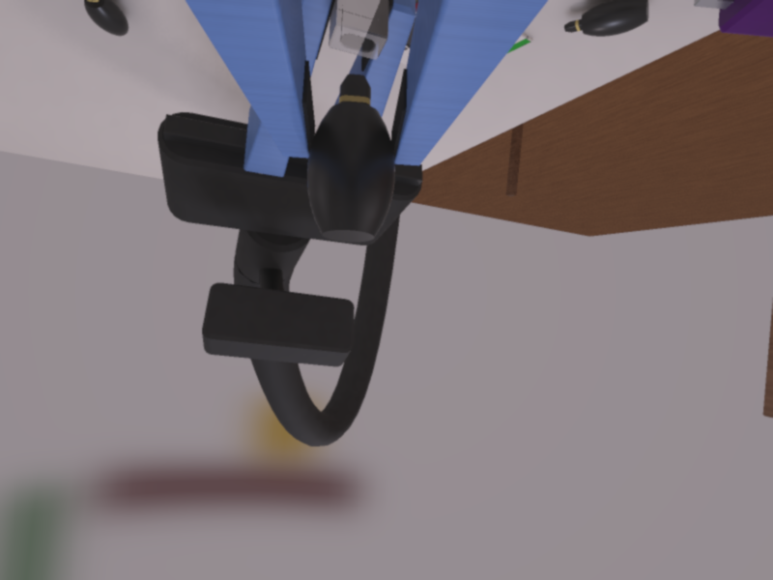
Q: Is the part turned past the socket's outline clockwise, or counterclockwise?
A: counterclockwise
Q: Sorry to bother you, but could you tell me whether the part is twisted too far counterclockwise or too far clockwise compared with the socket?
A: Counterclockwise
